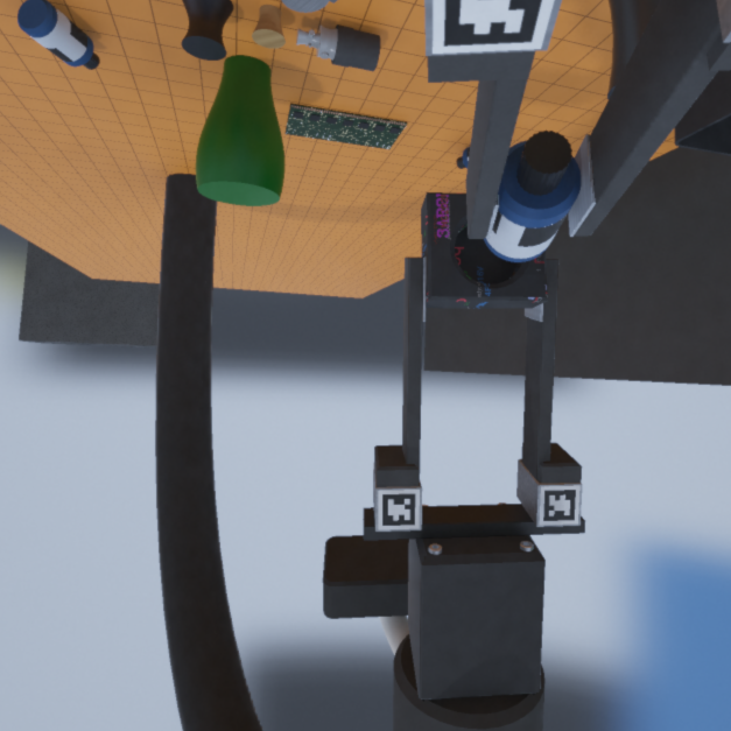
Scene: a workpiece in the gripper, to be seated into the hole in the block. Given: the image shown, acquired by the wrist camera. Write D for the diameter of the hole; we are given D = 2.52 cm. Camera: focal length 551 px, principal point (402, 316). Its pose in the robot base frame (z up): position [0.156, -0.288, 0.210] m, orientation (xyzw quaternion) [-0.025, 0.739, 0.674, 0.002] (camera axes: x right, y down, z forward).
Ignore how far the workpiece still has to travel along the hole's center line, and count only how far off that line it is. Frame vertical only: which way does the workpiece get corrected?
Toward the bottom
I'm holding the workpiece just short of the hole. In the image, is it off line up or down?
up
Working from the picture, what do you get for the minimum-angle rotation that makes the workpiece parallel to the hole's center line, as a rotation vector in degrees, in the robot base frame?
[-4, 1, -8]
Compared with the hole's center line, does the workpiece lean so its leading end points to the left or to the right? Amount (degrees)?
8.0 degrees right
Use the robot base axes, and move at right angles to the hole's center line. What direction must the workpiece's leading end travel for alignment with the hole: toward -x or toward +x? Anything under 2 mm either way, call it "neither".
+x
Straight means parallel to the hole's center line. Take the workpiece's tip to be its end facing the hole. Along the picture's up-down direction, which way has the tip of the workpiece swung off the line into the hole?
Downward
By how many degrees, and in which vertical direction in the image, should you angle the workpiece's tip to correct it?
4.4° up
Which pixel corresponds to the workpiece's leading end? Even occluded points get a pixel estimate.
(516, 230)
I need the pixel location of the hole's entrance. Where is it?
(490, 248)
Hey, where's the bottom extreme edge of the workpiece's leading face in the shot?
(517, 258)
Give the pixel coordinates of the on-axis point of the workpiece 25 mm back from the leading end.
(529, 198)
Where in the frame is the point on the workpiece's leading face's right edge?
(545, 230)
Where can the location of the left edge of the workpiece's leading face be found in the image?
(487, 231)
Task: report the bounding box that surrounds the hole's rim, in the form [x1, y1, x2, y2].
[455, 213, 525, 282]
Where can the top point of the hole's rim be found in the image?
(490, 213)
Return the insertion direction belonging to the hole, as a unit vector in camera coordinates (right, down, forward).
[-0.09, 0.14, 0.99]
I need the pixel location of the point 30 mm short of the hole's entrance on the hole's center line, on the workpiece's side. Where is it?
(515, 221)
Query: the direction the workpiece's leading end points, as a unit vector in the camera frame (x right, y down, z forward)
[0.05, 0.22, 0.97]
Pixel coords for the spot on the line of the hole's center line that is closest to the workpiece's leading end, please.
(500, 238)
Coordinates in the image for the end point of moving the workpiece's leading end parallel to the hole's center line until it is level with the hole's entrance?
(506, 241)
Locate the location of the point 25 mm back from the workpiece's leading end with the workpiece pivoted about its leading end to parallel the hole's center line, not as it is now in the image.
(541, 205)
